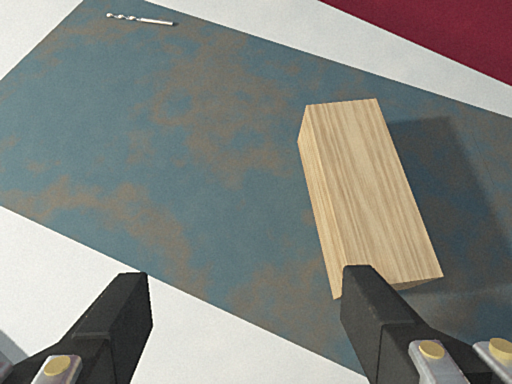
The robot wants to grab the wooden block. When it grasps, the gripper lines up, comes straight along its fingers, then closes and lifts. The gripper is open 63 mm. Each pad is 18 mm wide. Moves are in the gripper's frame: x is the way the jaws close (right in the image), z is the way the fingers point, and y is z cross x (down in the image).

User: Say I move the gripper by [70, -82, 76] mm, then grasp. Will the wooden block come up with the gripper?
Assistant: No.

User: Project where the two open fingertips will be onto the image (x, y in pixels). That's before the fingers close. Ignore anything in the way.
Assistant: [318, 61] and [441, 60]

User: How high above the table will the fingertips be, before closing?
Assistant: 86 mm

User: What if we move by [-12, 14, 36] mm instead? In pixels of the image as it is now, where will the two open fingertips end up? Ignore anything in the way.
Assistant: [148, 281] and [288, 276]

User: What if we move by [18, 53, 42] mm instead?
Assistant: [220, 343] and [345, 338]

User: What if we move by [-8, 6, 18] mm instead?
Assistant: [145, 288] and [307, 282]

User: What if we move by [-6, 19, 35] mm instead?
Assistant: [162, 292] and [301, 287]

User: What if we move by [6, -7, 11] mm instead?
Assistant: [175, 264] and [350, 258]
